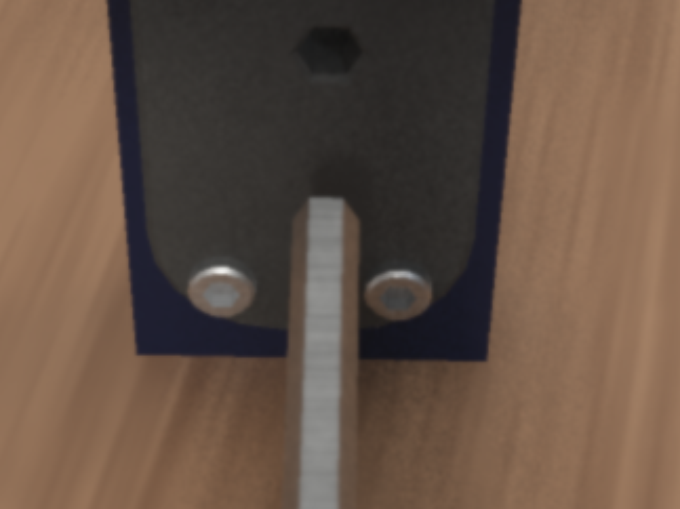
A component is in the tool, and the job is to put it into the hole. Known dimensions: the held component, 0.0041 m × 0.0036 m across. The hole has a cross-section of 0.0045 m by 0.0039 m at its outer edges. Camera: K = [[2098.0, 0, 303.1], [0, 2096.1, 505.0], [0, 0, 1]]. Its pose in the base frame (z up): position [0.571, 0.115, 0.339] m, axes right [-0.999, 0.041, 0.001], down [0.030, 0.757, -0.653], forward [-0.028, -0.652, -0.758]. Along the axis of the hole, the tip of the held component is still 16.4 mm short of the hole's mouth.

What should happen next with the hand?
It's lined up and straight, so slide it straight in.
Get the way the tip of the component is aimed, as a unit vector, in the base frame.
[-0.06, -1.00, 0.00]
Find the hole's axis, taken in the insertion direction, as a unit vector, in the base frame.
[-0.07, -1.00, 0.00]
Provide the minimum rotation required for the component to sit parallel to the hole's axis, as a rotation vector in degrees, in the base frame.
[0, 0, 0]
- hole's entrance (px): x=329, y=55
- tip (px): x=326, y=217
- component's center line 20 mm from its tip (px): x=320, y=453
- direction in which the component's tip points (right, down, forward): [0.02, -0.76, 0.65]
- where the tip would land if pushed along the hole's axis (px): x=330, y=55
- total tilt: 0°
